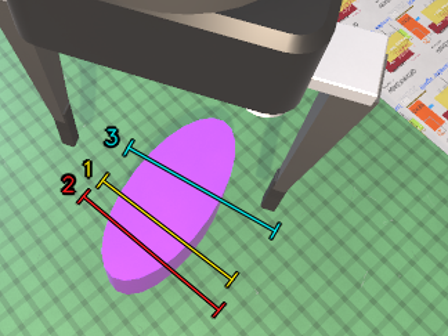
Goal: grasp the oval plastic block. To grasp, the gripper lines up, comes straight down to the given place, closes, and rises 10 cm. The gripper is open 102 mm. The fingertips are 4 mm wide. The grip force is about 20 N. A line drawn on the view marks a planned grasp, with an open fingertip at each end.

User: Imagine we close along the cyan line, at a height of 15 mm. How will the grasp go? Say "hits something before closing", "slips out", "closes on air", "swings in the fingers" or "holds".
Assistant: holds
